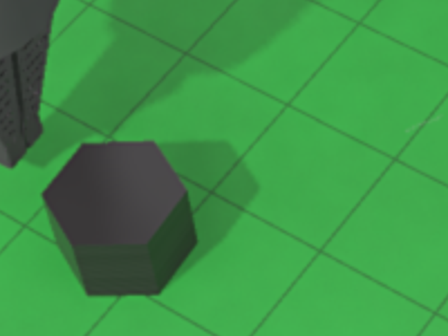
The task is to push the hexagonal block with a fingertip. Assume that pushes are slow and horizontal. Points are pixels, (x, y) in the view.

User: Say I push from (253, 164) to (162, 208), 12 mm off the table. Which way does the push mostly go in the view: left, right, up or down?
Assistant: left

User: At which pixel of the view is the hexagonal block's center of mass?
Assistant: (120, 218)

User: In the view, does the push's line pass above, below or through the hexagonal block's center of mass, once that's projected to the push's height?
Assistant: Through it

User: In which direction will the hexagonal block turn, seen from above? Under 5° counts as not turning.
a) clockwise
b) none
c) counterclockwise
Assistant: b
